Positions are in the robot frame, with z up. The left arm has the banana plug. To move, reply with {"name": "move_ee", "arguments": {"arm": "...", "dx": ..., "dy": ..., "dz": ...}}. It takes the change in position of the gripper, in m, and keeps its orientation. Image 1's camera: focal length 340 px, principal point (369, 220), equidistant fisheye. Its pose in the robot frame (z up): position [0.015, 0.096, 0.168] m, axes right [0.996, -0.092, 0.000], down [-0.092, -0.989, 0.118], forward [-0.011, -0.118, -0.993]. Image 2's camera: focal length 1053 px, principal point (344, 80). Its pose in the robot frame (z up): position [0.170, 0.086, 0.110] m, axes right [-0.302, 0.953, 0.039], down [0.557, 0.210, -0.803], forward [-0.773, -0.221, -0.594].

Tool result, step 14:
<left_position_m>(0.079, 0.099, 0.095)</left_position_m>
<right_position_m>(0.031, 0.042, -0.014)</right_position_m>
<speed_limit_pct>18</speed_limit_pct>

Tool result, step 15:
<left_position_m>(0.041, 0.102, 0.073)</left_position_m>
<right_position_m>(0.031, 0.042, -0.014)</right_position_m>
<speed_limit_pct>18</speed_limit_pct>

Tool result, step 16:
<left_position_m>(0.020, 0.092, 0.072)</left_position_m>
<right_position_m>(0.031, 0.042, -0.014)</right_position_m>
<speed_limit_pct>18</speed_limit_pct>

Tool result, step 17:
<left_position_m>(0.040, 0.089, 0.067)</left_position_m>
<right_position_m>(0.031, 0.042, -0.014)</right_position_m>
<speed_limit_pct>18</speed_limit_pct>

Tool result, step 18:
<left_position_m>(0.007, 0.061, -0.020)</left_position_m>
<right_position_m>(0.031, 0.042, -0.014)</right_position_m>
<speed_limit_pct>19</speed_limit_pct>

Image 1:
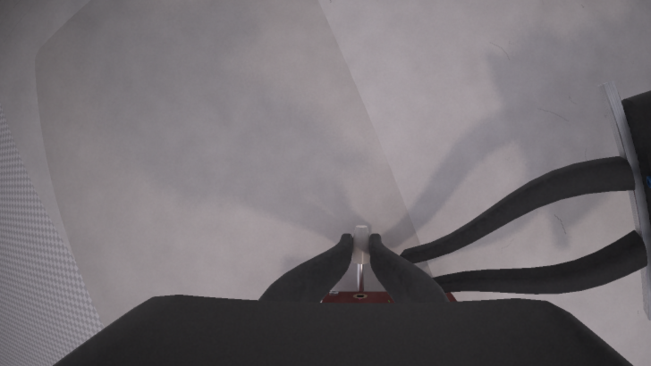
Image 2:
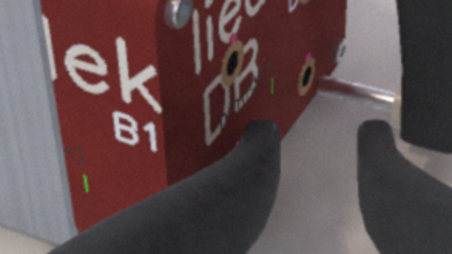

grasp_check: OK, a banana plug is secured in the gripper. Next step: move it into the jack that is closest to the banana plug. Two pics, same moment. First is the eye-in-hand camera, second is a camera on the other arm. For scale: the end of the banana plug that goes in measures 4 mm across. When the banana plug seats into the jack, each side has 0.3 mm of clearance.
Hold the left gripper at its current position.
{"name": "move_ee", "arguments": {"arm": "left", "dx": 0.000, "dy": 0.000, "dz": 0.000}}
